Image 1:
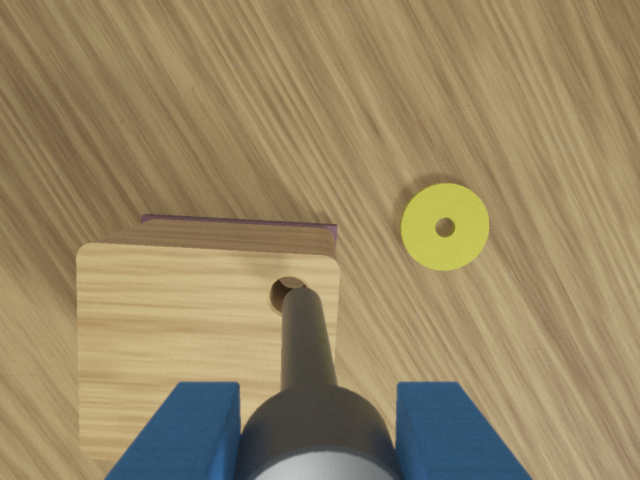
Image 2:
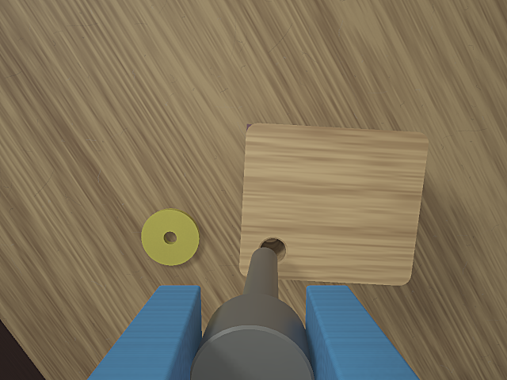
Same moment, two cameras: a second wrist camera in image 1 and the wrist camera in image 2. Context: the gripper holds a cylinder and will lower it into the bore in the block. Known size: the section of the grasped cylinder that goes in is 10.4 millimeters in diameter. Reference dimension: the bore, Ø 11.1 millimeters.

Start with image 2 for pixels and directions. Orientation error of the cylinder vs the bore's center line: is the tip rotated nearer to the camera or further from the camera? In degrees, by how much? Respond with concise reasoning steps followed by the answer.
Tip at (264, 260)
50 mm back along its center line: (258, 318)
If it were straight, that would be at (270, 331)
The difference has a component of 13.7 px nearer to the camera
At about 3.72 px/mm, that's 13.7 / 3.72 = 3.7 mm
Its rear end leans asin(3.7 / 50) = 4° that way, so its tip points further from the camera
So: further, 4°
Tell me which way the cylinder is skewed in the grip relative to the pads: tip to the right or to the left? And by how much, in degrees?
right, 4°
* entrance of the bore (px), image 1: (288, 296)
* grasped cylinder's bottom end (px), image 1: (302, 306)
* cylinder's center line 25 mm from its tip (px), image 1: (305, 346)
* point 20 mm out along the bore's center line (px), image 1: (284, 318)
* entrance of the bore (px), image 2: (273, 251)
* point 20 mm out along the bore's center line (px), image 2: (276, 269)
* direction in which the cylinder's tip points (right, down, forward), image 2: [0.06, -0.09, 0.99]
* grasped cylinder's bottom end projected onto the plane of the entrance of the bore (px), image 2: (263, 251)
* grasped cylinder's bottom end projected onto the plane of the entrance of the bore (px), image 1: (303, 295)
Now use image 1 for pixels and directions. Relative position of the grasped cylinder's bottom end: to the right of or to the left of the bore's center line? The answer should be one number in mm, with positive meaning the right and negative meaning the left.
3.9
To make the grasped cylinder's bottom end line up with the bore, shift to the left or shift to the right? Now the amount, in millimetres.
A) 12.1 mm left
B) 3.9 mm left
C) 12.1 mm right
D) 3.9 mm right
B
